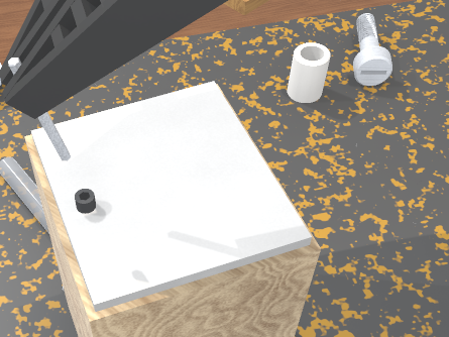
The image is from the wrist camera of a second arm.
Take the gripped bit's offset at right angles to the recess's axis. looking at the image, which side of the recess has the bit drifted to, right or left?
left

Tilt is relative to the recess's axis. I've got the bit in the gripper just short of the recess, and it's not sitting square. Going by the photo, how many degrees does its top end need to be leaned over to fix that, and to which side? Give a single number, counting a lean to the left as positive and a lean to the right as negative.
-13°

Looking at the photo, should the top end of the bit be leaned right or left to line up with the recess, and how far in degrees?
Right, 13°

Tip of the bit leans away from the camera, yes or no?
Yes

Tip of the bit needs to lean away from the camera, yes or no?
No

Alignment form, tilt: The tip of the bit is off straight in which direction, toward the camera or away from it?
The tip is off straight by 2° away from the camera.

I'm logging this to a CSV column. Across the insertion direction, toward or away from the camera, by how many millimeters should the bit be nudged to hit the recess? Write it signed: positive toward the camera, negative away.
-4.5

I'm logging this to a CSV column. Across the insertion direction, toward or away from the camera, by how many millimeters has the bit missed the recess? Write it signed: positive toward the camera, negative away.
4.5

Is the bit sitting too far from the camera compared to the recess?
No
